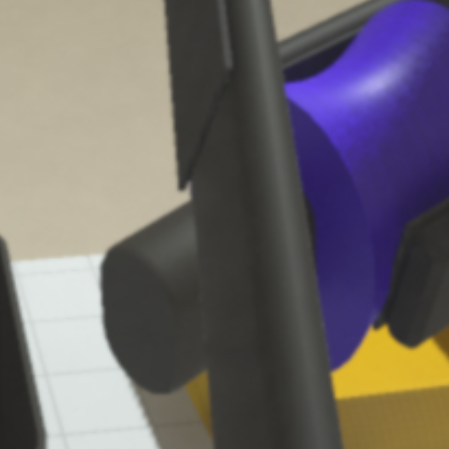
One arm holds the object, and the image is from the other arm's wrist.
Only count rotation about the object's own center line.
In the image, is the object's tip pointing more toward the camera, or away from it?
Toward
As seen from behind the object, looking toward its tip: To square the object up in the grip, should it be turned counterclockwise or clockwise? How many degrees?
15° counterclockwise
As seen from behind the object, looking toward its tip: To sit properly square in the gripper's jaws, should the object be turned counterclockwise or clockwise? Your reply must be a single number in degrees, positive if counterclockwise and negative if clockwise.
15
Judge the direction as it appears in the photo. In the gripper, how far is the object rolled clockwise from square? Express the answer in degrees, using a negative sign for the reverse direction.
-15
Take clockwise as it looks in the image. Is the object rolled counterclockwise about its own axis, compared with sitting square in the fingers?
Yes
